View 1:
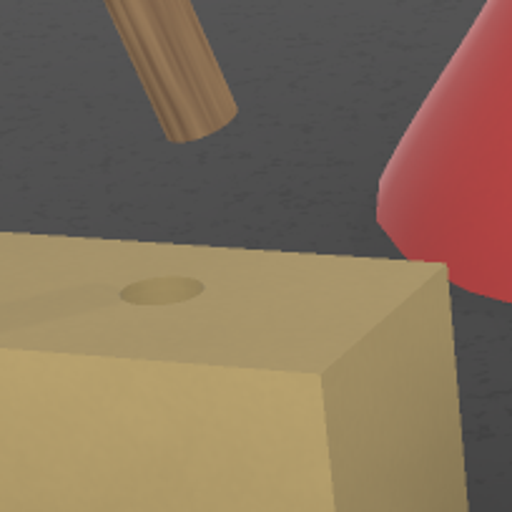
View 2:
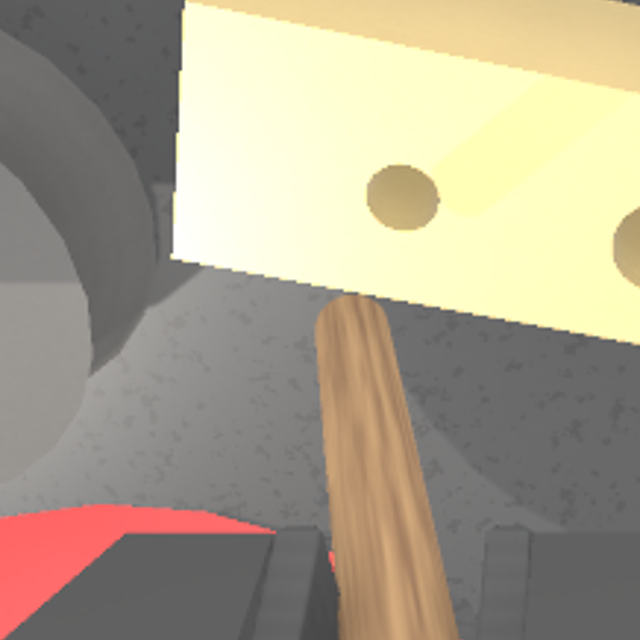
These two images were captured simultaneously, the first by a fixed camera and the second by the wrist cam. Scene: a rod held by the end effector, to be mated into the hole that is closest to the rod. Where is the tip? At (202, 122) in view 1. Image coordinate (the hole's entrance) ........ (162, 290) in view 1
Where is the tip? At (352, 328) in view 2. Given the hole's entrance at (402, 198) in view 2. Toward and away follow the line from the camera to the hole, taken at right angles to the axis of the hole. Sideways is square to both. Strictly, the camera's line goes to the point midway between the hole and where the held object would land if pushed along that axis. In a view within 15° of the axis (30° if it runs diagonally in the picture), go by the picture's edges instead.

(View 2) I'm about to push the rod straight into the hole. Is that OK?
No. Tilt the rod's tail end 10° left and 14° to the far side, pivoting on its tip. Shift the rod 7 mm to the near side. Then push it straight in.
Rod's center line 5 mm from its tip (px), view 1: (174, 62)
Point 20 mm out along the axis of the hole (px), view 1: (127, 24)
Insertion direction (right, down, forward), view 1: [0.04, 0.88, 0.47]
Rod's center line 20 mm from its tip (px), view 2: (369, 443)
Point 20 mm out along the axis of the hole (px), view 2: (358, 322)
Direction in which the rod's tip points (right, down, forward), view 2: [-0.25, -0.32, 0.91]
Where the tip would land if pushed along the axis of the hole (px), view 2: (376, 262)
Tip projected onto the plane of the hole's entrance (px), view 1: (218, 262)

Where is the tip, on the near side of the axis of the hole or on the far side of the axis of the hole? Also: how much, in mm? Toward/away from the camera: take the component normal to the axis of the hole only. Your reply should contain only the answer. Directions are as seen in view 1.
5 mm to the far side

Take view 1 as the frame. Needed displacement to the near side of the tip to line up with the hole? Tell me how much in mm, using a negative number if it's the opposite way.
5
